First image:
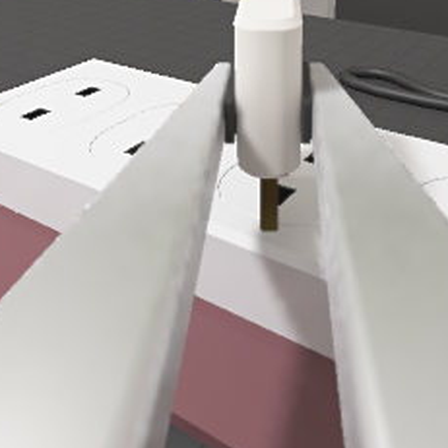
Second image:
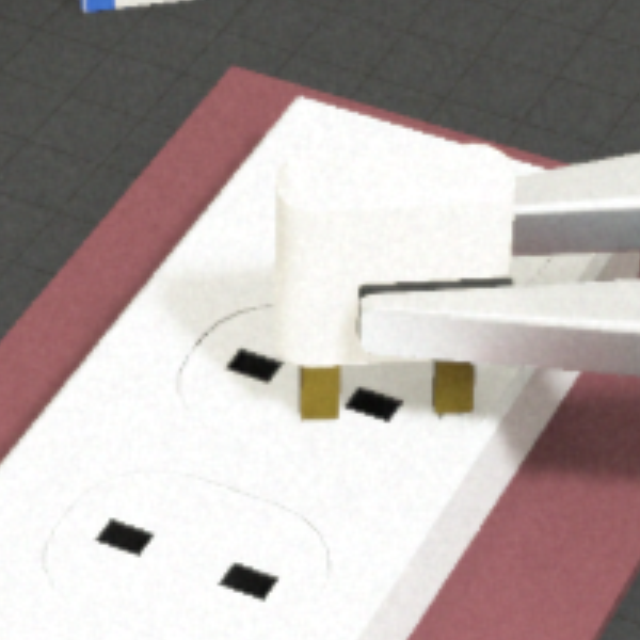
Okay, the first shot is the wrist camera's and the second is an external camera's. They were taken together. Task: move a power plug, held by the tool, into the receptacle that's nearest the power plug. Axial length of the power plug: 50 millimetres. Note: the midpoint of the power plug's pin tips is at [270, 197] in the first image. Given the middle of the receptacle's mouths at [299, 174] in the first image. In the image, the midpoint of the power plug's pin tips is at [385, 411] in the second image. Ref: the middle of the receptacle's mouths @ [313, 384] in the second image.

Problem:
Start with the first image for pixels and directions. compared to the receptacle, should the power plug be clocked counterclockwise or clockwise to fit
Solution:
clockwise

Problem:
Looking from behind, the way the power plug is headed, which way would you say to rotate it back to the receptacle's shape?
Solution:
Clockwise.

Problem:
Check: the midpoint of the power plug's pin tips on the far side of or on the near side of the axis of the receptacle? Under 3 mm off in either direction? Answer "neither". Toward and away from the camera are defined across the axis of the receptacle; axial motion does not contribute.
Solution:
Near side

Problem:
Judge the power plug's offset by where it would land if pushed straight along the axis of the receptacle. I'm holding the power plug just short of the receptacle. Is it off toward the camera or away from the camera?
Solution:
It's off toward the camera.

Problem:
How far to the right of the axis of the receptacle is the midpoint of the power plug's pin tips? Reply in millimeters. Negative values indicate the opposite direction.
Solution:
-7.5

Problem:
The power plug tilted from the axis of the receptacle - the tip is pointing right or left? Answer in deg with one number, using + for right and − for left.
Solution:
0

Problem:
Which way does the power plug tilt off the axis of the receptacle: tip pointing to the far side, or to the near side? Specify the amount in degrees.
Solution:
0°

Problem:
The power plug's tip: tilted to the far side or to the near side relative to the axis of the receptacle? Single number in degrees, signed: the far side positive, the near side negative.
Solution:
0
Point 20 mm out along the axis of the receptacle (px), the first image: [300, 104]
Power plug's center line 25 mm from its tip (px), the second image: [390, 295]
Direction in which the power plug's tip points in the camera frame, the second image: [0.03, 0.72, 0.69]
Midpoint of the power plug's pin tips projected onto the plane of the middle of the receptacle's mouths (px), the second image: [385, 412]
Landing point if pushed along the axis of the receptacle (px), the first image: [270, 198]
